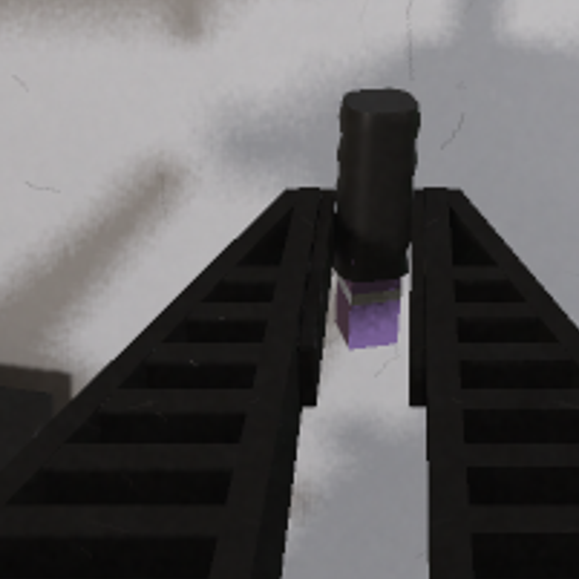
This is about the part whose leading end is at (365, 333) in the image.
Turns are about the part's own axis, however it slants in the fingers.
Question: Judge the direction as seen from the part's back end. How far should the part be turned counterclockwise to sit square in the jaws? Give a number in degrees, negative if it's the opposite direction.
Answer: -19

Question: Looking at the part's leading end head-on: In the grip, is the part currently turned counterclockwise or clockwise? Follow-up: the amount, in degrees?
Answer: 19° clockwise
